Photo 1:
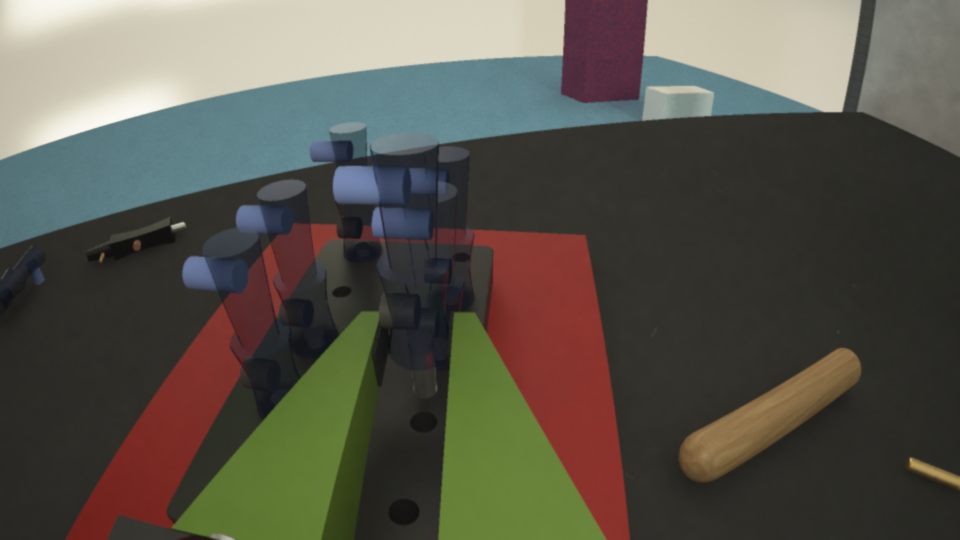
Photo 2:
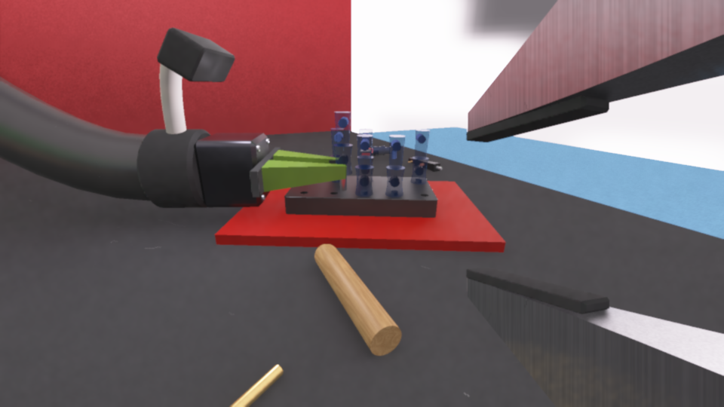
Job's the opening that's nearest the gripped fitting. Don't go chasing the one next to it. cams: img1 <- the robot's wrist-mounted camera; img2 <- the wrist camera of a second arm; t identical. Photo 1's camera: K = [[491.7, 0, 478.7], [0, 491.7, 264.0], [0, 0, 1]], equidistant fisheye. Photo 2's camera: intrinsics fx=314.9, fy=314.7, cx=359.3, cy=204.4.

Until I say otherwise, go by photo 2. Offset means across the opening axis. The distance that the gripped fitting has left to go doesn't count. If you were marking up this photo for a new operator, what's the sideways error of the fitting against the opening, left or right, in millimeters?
Right, 8 mm
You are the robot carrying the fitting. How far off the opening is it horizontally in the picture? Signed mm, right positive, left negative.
+8 mm
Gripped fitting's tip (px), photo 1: [425, 390]
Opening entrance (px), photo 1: [423, 422]
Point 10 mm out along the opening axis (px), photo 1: [420, 396]
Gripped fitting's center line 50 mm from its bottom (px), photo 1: [409, 220]
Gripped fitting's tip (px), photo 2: [343, 189]
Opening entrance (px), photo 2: [334, 193]
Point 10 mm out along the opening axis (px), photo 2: [333, 182]
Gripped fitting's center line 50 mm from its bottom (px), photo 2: [342, 132]
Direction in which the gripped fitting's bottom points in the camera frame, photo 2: [-0.01, 0.93, 0.36]
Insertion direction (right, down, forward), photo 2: [-0.01, 0.93, 0.36]
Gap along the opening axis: 3 mm
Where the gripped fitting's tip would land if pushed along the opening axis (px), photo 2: [343, 193]
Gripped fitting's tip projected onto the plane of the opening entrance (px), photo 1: [426, 398]
